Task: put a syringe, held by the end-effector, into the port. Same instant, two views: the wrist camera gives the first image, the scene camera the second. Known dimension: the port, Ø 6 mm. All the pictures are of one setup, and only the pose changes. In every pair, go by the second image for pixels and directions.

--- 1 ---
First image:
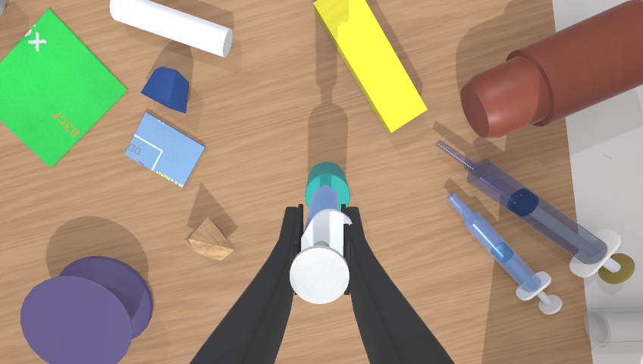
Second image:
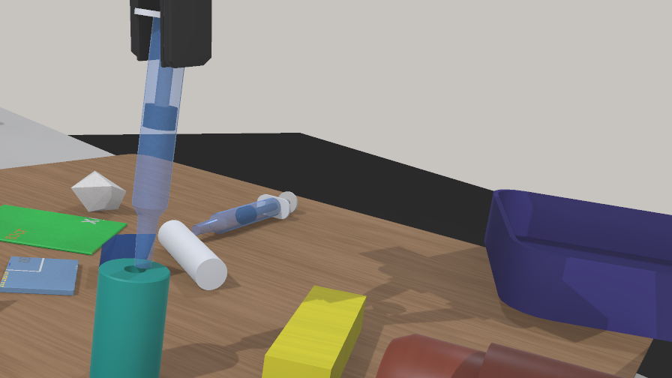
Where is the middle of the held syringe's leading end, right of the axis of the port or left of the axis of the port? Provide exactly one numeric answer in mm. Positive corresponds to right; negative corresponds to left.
1.9

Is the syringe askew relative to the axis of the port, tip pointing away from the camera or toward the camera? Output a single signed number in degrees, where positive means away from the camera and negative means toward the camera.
-2

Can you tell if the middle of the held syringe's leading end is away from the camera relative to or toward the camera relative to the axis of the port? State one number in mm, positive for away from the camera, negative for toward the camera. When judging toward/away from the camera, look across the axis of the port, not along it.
2.3

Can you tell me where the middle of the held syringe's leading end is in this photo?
[142, 266]

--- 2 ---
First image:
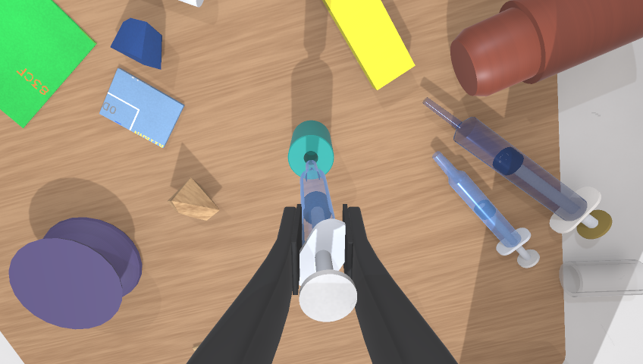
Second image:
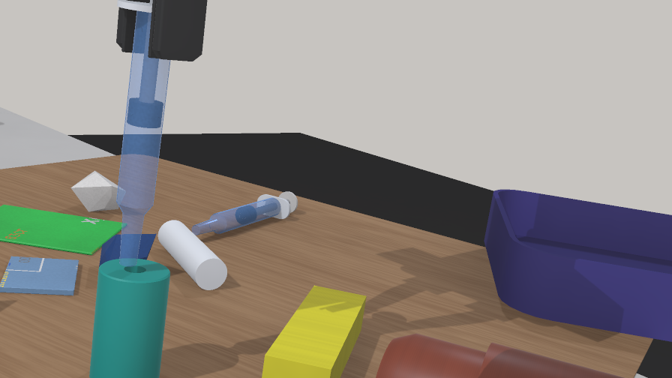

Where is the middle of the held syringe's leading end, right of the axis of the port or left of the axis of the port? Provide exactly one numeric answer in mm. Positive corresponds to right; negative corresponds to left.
-2.0

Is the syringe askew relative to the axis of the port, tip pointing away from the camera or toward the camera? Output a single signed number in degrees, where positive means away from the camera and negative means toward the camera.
3

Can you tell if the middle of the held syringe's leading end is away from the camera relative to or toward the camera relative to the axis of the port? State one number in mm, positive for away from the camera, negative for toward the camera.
-1.4

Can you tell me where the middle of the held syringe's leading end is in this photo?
[127, 263]

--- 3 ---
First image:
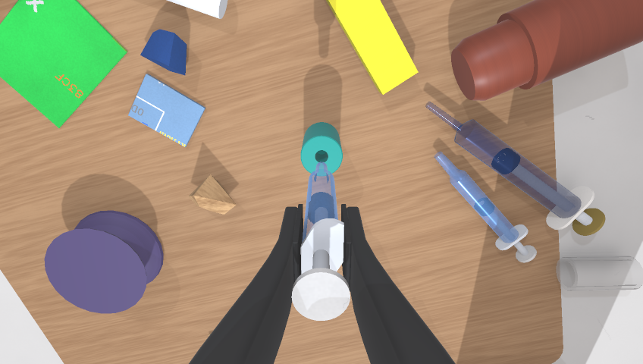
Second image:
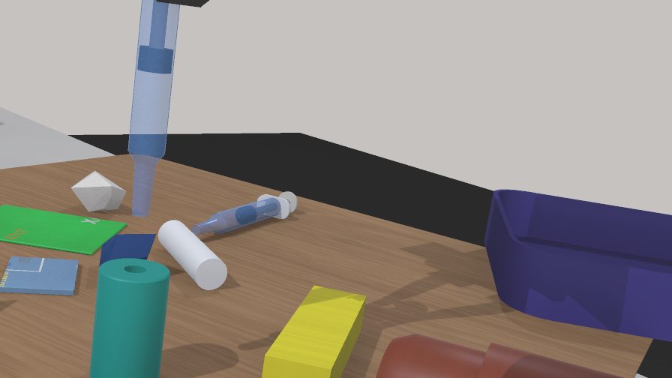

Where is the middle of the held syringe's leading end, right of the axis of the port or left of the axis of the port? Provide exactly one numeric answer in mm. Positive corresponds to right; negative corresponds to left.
0.0

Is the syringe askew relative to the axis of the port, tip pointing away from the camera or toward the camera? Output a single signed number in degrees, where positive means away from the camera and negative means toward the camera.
0

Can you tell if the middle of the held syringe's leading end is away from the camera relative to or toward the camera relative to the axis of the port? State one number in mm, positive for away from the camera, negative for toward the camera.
0.0

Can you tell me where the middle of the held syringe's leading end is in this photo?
[140, 214]

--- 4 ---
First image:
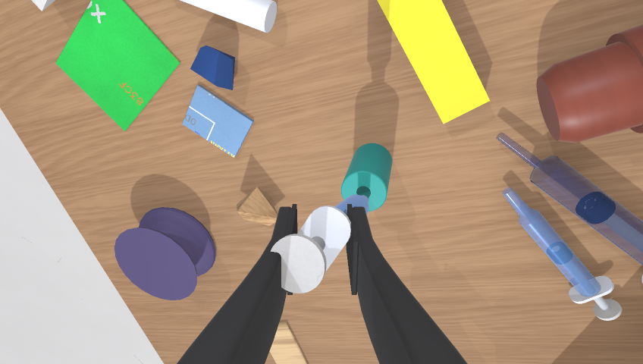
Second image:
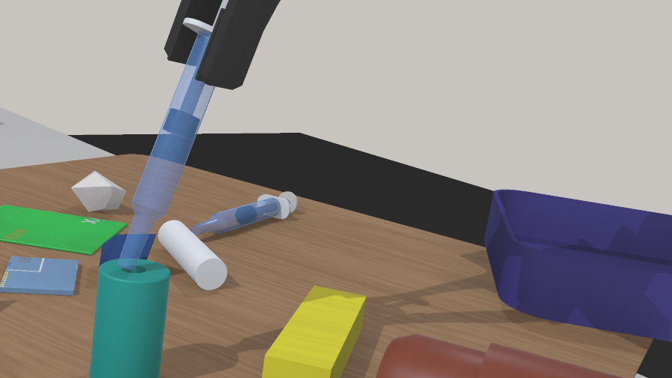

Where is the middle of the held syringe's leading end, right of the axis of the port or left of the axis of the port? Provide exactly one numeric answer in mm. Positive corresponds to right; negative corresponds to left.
-2.6

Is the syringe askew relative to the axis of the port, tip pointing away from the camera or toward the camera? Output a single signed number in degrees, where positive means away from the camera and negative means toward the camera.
-14

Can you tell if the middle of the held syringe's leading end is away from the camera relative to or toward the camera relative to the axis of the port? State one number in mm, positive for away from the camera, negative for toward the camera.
-1.9

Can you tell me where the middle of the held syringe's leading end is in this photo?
[125, 267]

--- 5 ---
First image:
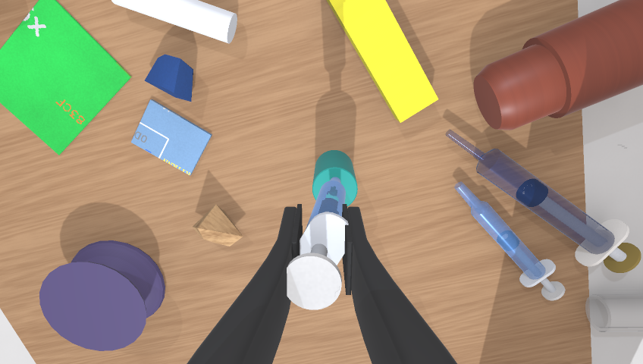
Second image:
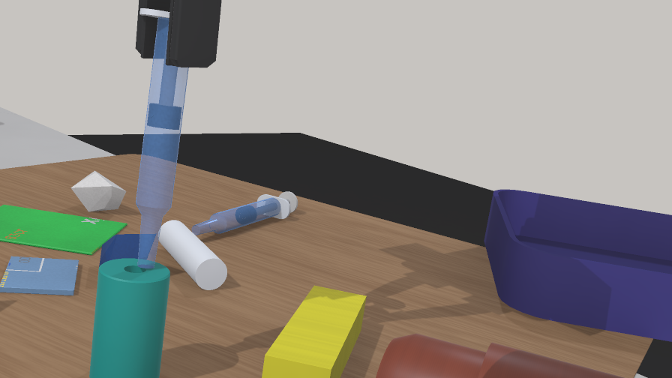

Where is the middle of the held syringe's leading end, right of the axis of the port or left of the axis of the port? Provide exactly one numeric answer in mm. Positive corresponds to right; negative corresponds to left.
2.8

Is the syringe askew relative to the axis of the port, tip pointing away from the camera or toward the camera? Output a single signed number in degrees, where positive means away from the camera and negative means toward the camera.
-6

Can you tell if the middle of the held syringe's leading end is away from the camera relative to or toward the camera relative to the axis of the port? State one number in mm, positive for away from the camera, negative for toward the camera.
1.8

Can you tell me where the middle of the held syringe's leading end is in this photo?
[145, 266]

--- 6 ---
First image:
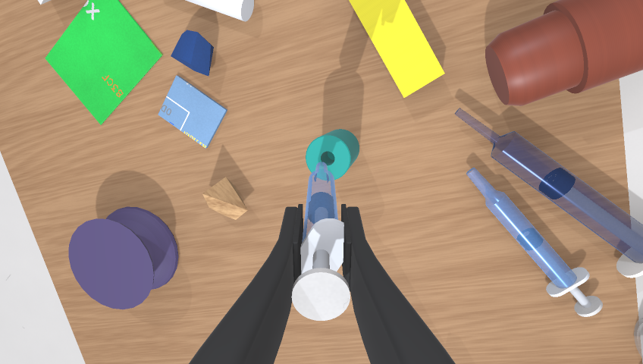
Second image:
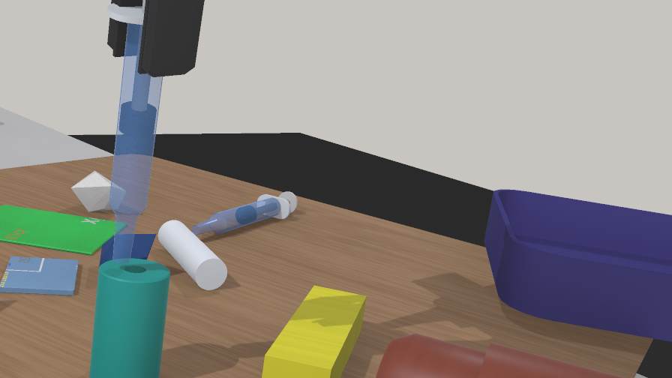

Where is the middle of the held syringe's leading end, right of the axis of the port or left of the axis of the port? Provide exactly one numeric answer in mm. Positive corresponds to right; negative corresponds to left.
-3.8

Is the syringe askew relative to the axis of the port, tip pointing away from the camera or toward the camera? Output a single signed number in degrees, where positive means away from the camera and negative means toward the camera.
14

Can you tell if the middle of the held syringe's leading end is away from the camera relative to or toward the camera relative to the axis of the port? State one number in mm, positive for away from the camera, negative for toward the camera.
-0.2

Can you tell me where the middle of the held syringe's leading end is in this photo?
[121, 259]
